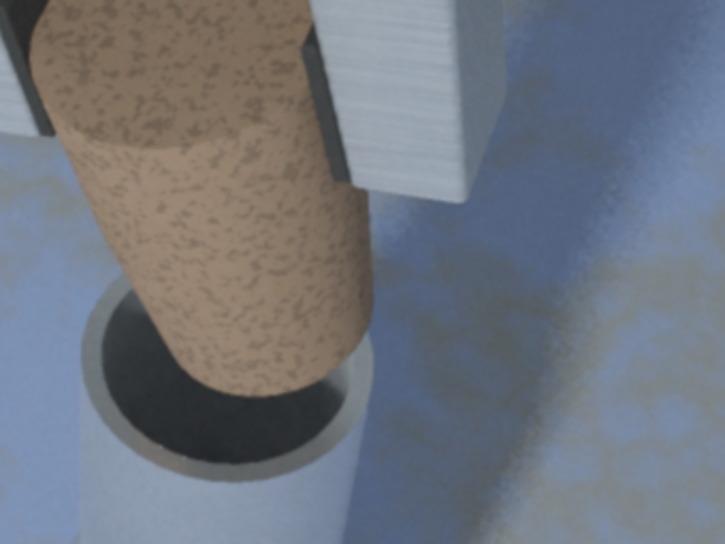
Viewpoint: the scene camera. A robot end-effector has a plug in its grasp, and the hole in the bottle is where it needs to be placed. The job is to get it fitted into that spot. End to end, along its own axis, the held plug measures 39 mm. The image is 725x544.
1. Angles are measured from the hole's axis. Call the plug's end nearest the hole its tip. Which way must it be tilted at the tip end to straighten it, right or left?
left
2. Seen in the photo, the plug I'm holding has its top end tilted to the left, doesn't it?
Yes
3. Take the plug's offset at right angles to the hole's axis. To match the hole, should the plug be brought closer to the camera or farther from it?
Farther
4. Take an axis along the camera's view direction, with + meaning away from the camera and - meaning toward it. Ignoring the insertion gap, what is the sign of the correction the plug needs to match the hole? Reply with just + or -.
+
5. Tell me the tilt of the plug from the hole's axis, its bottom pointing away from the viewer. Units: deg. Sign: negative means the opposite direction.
0
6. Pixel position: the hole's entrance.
[226, 356]
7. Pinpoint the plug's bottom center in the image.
[268, 307]
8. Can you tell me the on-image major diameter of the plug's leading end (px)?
212 px
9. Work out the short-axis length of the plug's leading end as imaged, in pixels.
166 px
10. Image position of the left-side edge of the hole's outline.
[101, 342]
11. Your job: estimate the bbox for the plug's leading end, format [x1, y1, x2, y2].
[165, 224, 373, 395]
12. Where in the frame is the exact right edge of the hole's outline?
[352, 370]
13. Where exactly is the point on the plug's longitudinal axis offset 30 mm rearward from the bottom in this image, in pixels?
[205, 101]
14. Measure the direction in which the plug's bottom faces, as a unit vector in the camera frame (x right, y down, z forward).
[0.25, 0.63, 0.74]
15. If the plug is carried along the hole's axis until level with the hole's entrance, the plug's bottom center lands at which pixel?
[260, 371]
